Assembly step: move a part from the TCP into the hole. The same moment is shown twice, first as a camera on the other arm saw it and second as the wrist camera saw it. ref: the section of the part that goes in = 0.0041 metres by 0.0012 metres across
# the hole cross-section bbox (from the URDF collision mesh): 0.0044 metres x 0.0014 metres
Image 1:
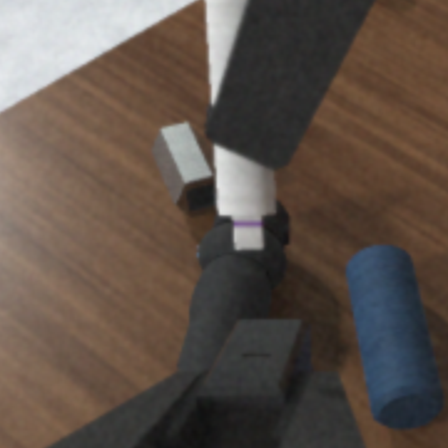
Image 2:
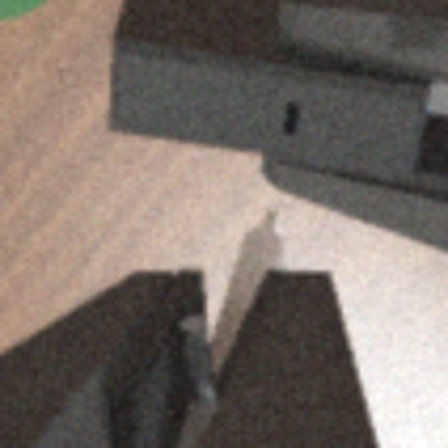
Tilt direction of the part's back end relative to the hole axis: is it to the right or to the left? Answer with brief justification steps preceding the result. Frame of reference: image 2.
Leading end at (275, 224)
10 mm back along its center line: (255, 291)
If it were straight, that would be at (265, 293)
The difference has a component of 9.9 px to the left
At about 10.62 px/mm, that's 9.9 / 10.62 = 0.9 mm
Its back end leans asin(0.9 / 10) = 5° that way, so its leading end points to the right
Answer: left
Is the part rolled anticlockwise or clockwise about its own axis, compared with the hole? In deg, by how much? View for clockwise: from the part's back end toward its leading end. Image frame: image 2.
11 deg anticlockwise
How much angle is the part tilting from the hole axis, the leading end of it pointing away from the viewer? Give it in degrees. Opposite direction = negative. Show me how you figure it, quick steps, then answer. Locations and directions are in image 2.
Leading end at (275, 224)
10 mm back along its center line: (255, 291)
If it were straight, that would be at (265, 293)
The difference has a component of 0.1 px toward the viewer
At about 7.5 px/mm, that's 0.1 / 7.5 = 0.0 mm
Its back end leans asin(0.0 / 10) = 0° that way
Answer: 0
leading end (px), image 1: (249, 248)
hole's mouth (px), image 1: (256, 355)
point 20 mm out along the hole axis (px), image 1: (247, 226)
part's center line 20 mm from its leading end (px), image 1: (241, 107)
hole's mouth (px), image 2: (291, 119)
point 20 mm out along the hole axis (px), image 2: (271, 246)
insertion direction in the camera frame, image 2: [0.00, -0.70, 0.71]
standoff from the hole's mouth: 16.8 mm
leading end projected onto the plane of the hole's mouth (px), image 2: (291, 119)
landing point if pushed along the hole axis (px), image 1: (256, 355)
